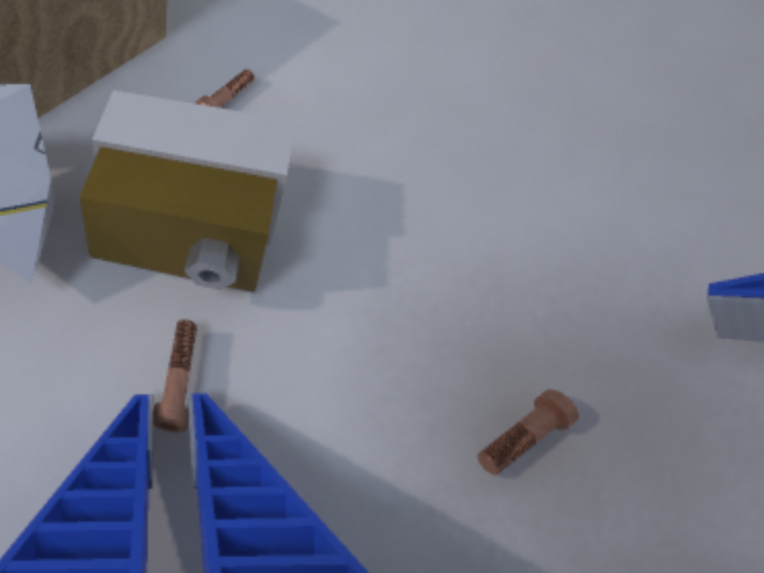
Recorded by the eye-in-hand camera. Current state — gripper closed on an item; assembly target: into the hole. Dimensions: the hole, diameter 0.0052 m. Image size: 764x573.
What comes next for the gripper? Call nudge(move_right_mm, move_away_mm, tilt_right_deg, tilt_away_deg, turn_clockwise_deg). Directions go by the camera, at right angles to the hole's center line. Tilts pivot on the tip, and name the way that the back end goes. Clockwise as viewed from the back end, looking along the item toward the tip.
nudge(2.5, -10.3, -3, 1, 0)
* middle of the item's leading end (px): [187, 323]
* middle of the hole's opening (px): [209, 276]
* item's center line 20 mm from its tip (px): [172, 409]
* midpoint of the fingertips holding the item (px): [170, 412]
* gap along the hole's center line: 0.8 cm
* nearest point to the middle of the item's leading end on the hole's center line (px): [202, 306]
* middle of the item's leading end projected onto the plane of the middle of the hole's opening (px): [194, 294]
